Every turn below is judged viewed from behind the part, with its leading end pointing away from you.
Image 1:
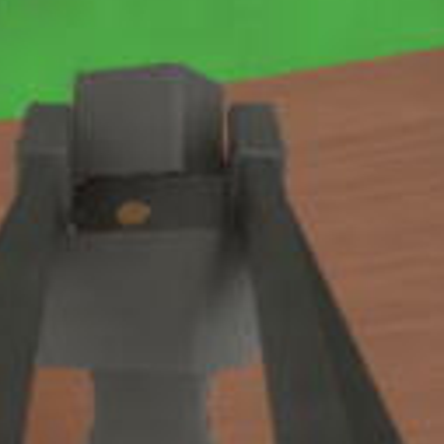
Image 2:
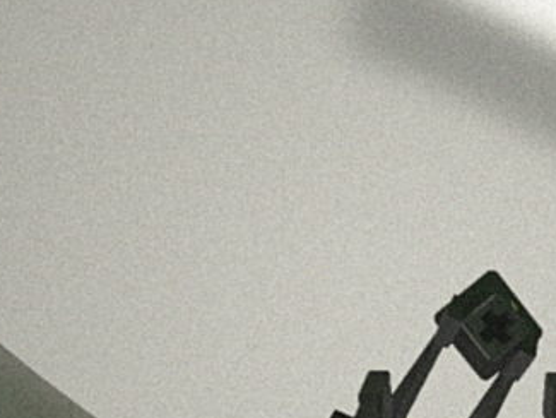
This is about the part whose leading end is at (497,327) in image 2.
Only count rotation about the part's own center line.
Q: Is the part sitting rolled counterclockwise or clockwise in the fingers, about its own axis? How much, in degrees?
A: counterclockwise, 25.8°
